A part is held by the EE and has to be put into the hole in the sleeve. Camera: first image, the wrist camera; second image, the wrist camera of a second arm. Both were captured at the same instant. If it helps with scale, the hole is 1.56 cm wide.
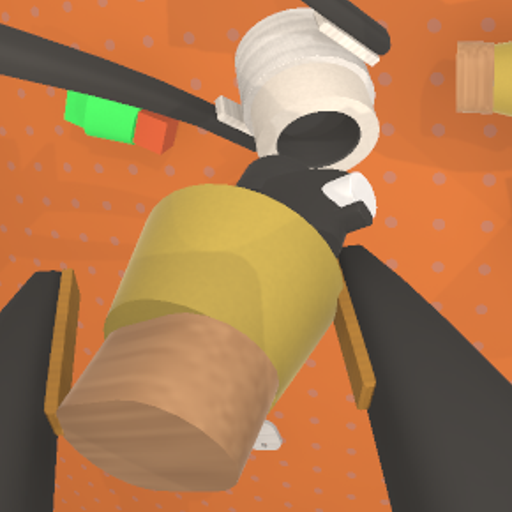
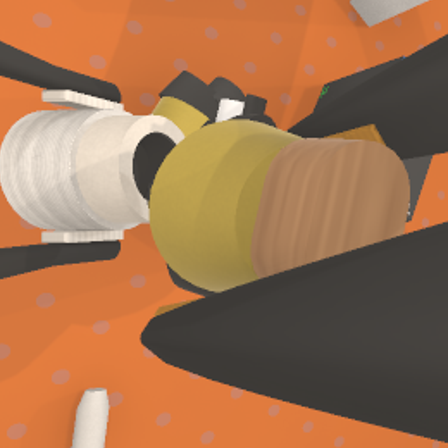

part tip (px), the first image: (283, 189)
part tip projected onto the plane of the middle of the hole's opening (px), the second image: (142, 198)
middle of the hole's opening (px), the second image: (160, 169)
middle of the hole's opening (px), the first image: (318, 141)
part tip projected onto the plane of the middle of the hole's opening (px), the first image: (275, 149)
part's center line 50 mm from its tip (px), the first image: (160, 414)
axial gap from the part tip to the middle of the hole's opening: 9.4 mm
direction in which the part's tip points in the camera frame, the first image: [0.39, -0.54, 0.75]
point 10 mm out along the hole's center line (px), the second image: (203, 168)
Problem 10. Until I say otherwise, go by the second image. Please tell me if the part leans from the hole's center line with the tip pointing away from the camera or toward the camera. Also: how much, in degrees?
away, 31 degrees
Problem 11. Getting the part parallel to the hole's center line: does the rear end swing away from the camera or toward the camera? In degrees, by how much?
away, 31 degrees
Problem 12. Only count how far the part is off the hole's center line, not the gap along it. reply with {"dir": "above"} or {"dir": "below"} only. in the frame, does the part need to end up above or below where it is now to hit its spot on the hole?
{"dir": "above"}
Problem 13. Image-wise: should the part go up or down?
Up
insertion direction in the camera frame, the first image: [-0.08, -0.77, 0.63]
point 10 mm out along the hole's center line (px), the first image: (329, 183)
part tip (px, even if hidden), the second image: (185, 197)
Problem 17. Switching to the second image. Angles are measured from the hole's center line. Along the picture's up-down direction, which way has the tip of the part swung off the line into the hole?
Upward
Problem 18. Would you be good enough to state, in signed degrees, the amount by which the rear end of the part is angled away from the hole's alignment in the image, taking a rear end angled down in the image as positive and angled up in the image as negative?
+4°
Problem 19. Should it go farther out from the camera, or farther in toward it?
Farther out from the camera, 5.7 mm.
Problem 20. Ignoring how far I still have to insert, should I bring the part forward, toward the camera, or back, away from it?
I should bring it back.
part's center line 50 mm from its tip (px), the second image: (338, 222)
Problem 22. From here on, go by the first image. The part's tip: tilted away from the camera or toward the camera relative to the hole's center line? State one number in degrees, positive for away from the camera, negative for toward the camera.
22
